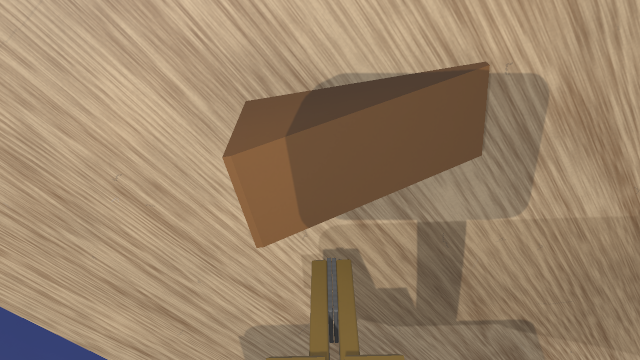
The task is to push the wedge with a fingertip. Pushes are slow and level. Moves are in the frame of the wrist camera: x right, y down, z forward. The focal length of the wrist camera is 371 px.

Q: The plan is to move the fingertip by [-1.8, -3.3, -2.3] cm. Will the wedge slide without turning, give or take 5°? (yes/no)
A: no

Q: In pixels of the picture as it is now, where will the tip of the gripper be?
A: [274, 182]

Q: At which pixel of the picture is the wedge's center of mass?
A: [337, 149]

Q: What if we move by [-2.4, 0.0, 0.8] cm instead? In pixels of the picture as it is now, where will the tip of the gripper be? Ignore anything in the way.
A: [268, 268]

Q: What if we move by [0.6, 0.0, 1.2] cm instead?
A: [345, 265]

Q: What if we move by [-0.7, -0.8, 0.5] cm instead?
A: [313, 249]
